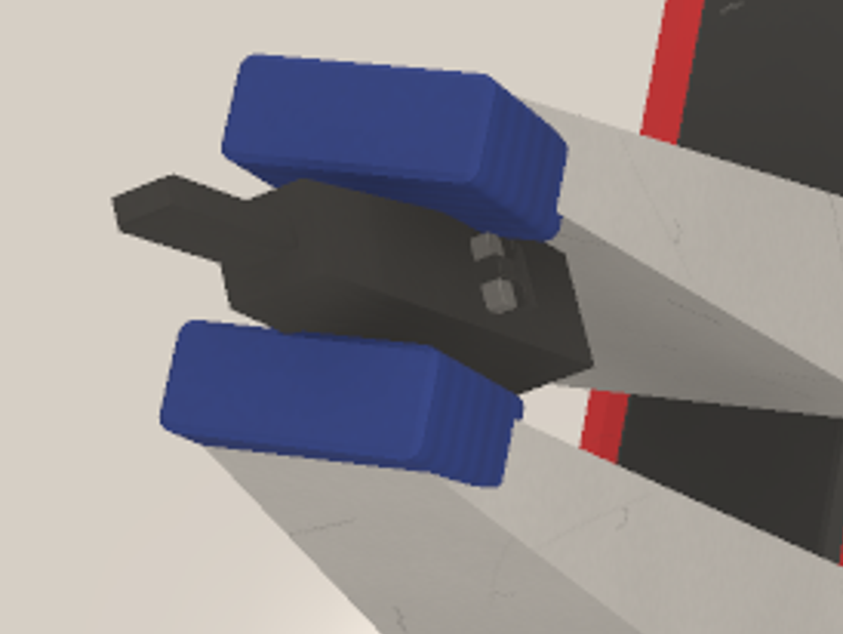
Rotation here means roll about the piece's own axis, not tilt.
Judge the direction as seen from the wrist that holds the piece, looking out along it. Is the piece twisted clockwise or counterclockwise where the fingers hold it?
Clockwise
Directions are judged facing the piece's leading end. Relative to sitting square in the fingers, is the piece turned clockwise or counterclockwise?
Counterclockwise
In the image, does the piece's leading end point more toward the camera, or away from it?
Toward
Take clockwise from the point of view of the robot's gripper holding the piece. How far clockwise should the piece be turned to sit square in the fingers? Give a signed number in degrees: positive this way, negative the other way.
-25
